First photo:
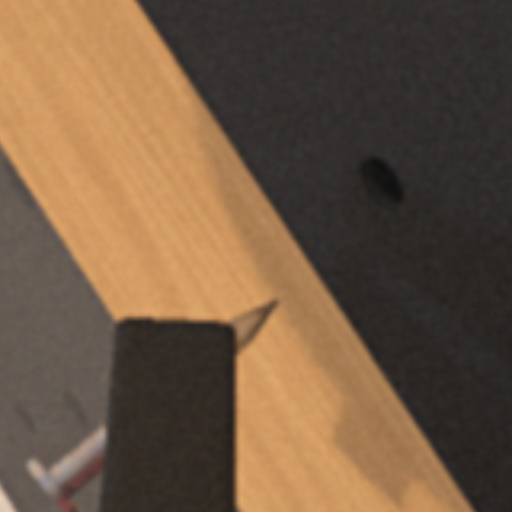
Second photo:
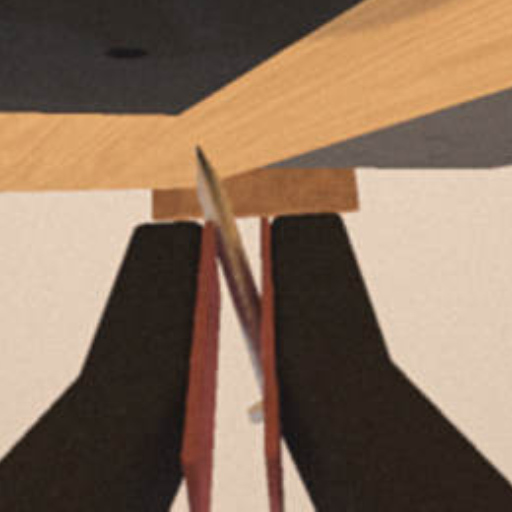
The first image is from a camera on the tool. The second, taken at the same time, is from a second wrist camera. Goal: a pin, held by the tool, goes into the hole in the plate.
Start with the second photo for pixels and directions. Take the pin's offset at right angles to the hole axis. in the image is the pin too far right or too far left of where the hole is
too far right
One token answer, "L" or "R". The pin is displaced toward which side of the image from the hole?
R
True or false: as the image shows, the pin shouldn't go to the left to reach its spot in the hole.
False
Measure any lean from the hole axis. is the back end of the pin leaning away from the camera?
no
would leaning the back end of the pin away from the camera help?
yes
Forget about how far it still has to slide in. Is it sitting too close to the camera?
Yes
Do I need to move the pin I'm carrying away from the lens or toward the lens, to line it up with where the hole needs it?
I need to move it away from the lens.
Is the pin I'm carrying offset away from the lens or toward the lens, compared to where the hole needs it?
It's offset toward the lens.
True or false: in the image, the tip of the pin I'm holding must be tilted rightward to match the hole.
True
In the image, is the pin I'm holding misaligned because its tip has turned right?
No
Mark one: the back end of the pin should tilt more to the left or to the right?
left
